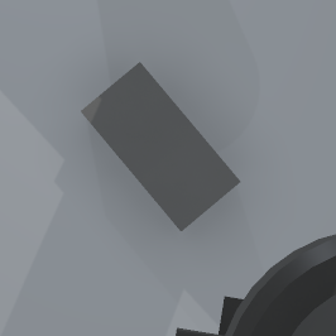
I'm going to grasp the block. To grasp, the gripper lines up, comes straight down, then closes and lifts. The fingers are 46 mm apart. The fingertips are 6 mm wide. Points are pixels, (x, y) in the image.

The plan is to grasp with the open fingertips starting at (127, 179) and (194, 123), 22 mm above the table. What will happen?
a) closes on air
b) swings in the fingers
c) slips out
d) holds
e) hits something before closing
d
